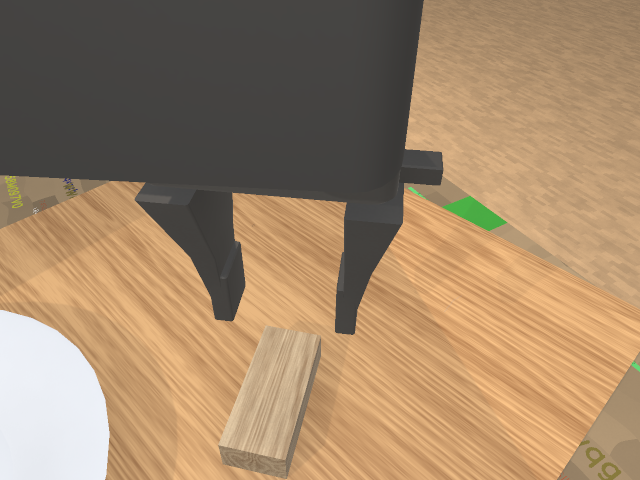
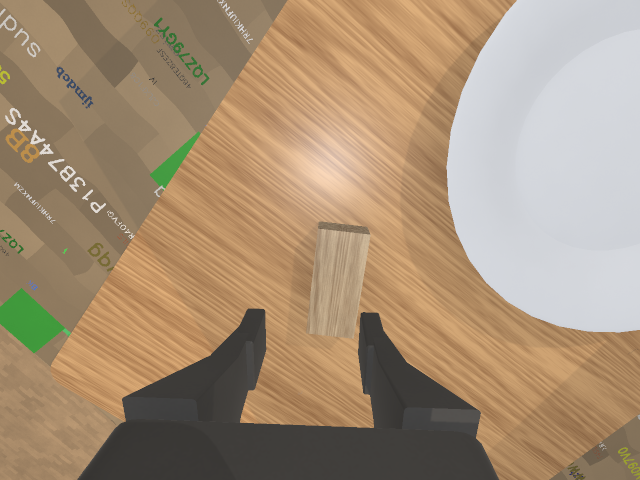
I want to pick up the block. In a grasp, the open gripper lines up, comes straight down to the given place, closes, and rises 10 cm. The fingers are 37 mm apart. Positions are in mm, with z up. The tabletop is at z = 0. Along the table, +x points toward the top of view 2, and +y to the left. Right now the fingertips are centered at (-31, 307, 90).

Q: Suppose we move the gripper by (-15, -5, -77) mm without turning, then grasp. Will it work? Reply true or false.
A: false

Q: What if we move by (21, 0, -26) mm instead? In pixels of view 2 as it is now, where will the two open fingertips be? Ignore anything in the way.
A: (274, 258) and (355, 261)

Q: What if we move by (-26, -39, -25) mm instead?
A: (356, 349) and (432, 352)

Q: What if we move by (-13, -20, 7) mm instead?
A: (315, 369) and (411, 373)

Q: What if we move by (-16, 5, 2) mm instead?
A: (254, 367) and (345, 371)

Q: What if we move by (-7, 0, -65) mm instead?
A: (286, 281) and (349, 283)

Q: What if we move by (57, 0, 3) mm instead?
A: (256, 187) and (365, 190)

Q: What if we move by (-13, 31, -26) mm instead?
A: (213, 323) and (289, 325)
